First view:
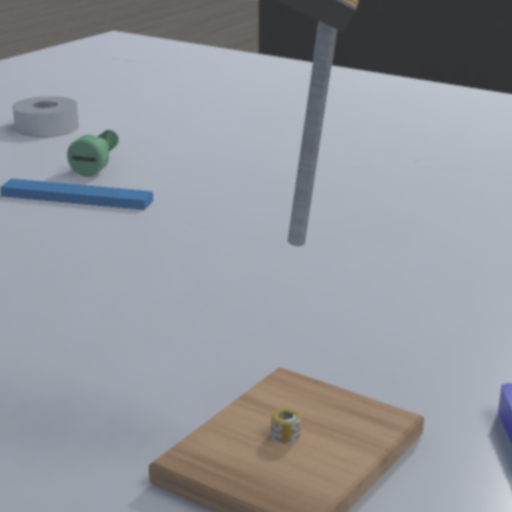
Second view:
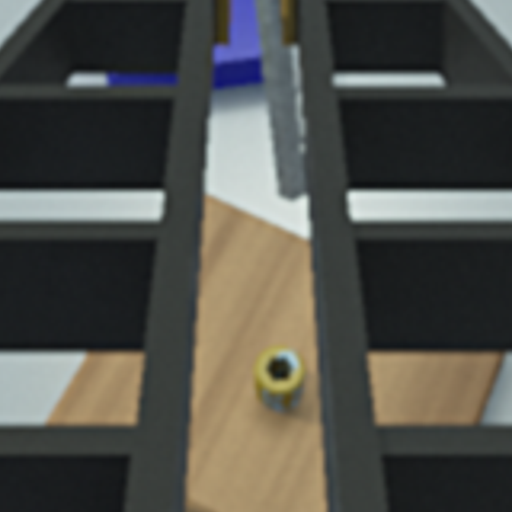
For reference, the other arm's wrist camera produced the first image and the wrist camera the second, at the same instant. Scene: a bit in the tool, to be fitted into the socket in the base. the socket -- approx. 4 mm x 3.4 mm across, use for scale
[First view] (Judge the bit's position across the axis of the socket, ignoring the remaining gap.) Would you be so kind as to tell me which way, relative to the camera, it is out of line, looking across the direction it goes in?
Toward the camera

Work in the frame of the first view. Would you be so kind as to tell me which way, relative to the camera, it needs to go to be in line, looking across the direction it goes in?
Away from the camera

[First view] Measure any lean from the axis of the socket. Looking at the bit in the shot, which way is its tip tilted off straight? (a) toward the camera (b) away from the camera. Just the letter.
a

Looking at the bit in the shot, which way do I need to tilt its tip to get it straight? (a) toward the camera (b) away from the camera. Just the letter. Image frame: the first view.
b

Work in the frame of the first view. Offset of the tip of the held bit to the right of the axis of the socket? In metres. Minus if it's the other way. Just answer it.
+0.001

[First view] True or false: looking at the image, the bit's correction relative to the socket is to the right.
False

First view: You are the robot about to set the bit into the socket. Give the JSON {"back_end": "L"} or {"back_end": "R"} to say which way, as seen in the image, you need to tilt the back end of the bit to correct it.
{"back_end": "L"}
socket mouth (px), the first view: [286, 415]
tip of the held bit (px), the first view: [295, 244]
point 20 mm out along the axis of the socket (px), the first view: [287, 336]
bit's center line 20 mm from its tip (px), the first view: [309, 148]
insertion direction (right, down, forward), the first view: [0.00, 0.89, 0.46]
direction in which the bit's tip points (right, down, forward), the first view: [-0.12, 0.91, 0.40]
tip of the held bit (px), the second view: [292, 190]
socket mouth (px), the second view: [279, 368]
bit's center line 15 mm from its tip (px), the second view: [282, 101]
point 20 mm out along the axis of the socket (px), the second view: [281, 296]
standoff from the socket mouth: 0.042 m
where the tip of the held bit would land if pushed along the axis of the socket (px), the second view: [286, 359]
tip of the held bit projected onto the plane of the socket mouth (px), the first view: [291, 417]
